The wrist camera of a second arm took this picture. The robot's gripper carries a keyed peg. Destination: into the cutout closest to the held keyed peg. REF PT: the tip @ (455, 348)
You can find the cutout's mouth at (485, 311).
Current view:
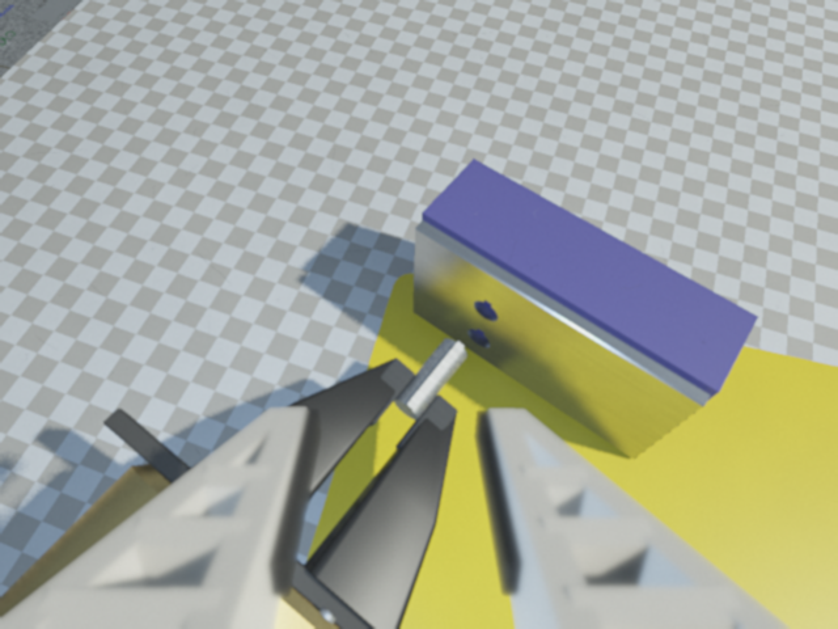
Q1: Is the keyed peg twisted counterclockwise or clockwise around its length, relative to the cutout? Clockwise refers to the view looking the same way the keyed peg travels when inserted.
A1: Clockwise
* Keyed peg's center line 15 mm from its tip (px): (429, 380)
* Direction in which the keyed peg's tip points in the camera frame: [0.60, -0.69, 0.39]
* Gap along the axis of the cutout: 19.7 mm
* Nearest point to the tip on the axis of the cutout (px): (454, 349)
